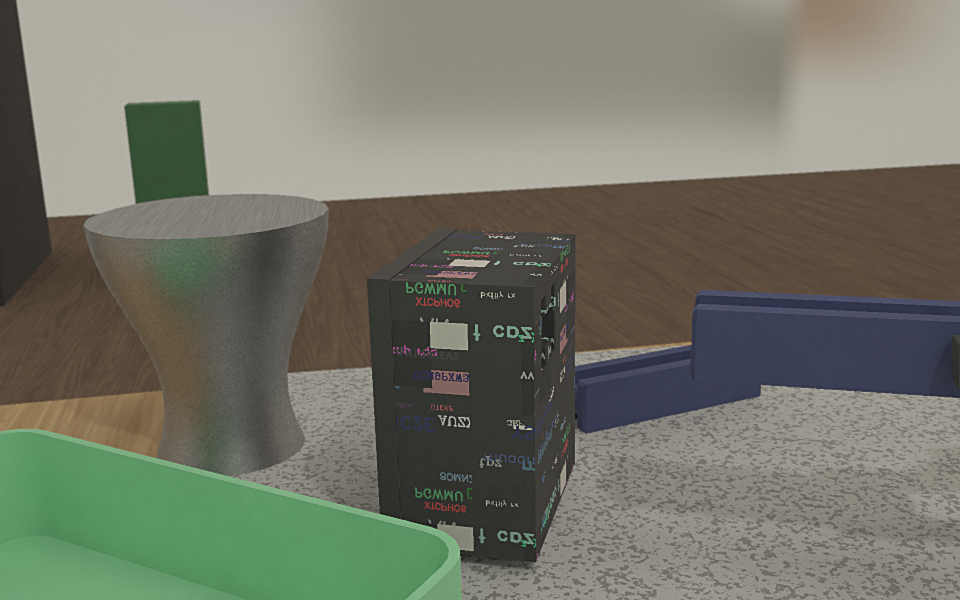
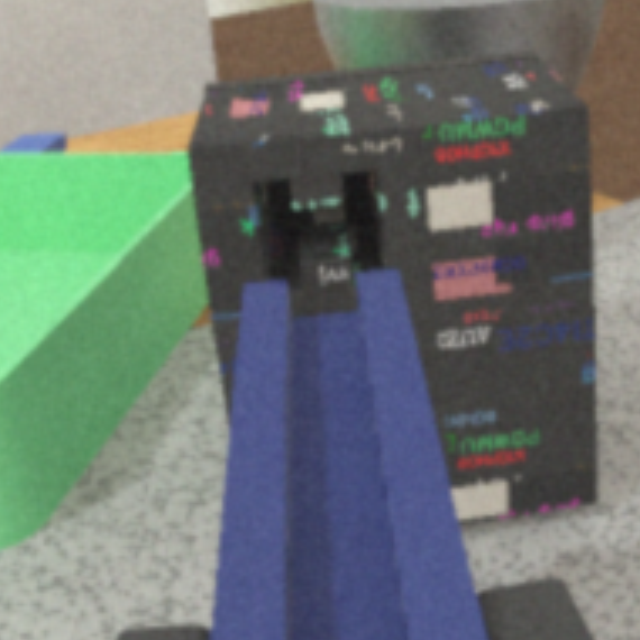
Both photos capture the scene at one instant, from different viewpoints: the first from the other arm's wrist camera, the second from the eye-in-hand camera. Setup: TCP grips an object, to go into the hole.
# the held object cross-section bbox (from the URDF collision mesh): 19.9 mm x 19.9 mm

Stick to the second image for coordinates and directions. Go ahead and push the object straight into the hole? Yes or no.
Yes. It's lined up and straight, so push it straight in.
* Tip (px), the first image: [693, 333]
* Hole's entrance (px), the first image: [548, 326]
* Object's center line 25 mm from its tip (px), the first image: [787, 339]
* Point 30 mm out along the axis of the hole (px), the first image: [654, 332]
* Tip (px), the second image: [328, 340]
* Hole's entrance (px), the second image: [321, 234]
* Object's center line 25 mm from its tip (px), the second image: [335, 438]
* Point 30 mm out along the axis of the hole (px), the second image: [327, 309]
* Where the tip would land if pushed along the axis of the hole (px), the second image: [320, 233]
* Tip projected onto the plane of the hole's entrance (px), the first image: [548, 326]
